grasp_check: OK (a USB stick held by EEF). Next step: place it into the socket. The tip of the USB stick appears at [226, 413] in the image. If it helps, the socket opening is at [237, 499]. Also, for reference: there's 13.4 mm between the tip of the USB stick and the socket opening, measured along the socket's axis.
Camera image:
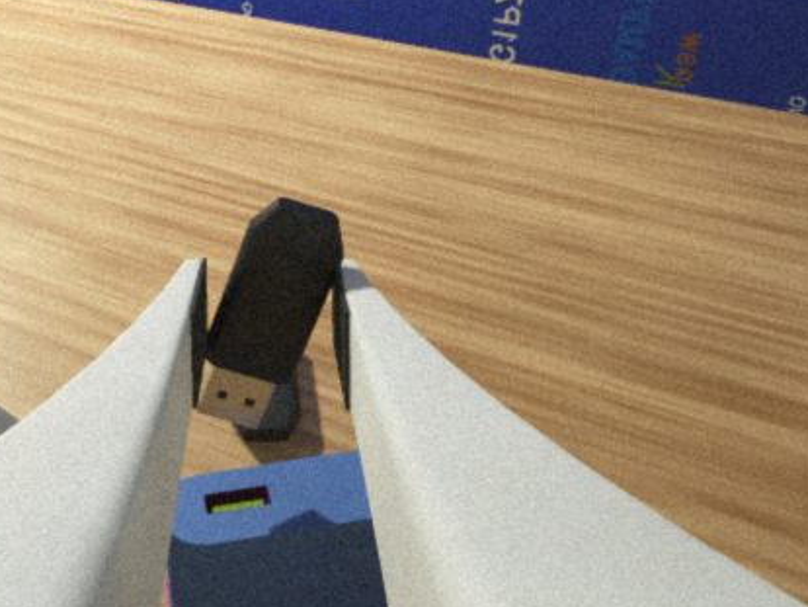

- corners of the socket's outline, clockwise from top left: [203, 494], [266, 484], [272, 504], [207, 514]
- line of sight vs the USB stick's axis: 52°
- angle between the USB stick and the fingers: 77°
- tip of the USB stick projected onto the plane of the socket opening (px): [230, 467]

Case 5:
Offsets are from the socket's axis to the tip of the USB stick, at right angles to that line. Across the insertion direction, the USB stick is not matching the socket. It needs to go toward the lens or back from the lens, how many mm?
Toward the lens, 8.1 mm.

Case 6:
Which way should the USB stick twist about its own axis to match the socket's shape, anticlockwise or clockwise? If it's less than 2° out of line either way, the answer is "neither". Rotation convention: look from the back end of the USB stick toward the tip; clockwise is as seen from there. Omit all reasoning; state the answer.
anticlockwise

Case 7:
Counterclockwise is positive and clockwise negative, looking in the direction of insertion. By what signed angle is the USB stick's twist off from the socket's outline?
-12°
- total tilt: 20°
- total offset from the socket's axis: 8.1 mm
